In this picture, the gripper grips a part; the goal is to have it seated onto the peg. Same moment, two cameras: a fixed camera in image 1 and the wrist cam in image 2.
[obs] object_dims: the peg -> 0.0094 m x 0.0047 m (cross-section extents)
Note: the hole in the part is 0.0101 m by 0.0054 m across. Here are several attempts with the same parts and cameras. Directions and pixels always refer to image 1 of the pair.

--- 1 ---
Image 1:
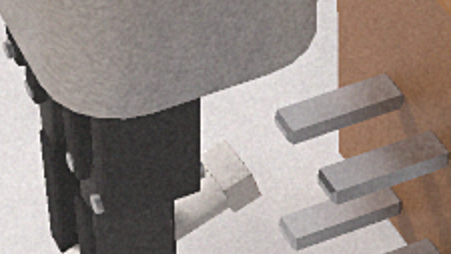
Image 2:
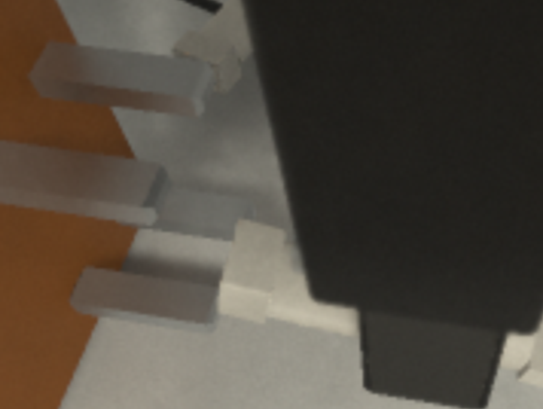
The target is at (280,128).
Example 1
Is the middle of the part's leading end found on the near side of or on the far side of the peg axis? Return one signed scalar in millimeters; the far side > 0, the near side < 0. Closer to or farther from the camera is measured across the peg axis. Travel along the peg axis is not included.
+11
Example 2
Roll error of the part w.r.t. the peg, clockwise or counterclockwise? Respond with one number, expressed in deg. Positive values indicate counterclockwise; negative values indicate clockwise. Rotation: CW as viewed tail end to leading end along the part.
-4

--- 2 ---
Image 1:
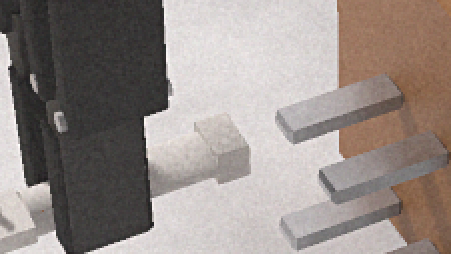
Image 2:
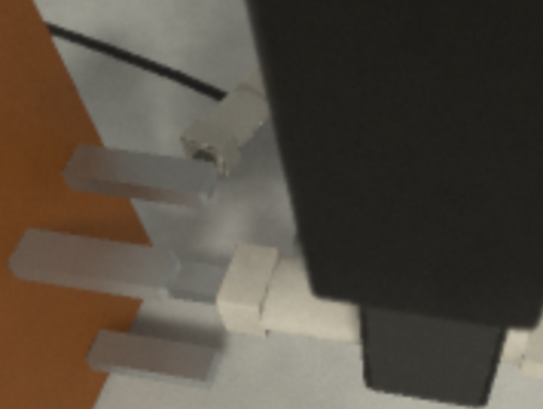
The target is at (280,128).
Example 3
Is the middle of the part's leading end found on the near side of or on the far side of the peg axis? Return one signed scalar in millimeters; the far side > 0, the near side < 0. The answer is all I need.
0
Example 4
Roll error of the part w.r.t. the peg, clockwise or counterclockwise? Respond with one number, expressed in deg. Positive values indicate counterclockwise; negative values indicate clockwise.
0

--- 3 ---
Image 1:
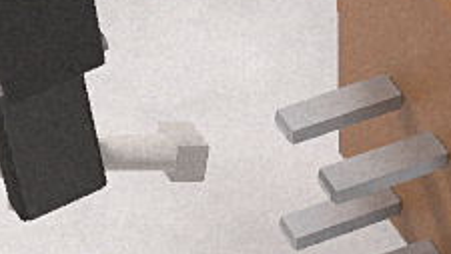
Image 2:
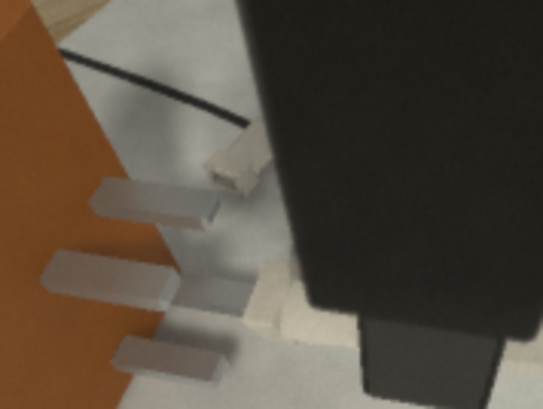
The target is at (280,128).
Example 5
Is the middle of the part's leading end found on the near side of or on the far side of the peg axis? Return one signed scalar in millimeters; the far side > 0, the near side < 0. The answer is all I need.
-1
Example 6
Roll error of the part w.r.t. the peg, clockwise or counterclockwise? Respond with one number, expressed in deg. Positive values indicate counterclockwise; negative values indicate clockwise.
+11

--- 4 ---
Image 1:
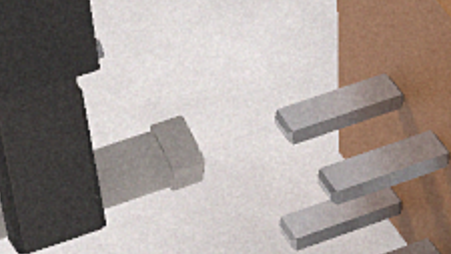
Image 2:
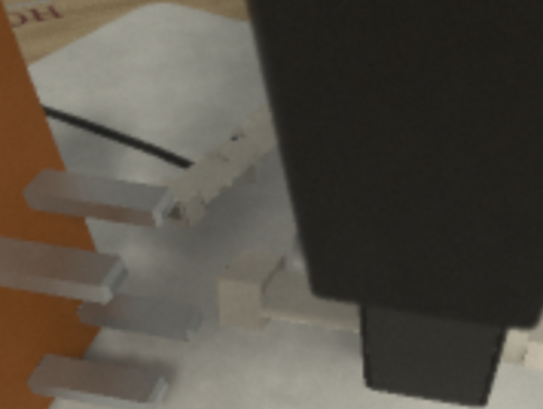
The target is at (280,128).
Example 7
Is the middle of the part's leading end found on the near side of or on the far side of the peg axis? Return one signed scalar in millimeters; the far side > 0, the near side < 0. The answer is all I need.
-3
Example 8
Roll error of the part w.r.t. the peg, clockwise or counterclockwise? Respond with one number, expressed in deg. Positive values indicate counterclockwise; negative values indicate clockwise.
-17
